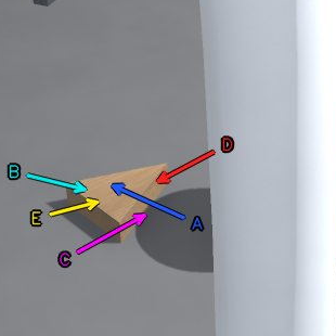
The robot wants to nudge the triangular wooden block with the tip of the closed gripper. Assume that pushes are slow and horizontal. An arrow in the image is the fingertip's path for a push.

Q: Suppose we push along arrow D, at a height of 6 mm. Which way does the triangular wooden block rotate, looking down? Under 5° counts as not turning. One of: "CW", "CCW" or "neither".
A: neither
